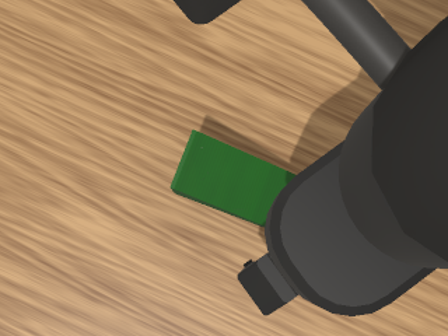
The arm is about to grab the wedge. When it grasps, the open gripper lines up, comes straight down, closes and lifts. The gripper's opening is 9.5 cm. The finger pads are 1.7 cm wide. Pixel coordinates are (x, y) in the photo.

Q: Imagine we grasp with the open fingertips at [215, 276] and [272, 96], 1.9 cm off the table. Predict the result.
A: It's held firmly, and lifts cleanly.
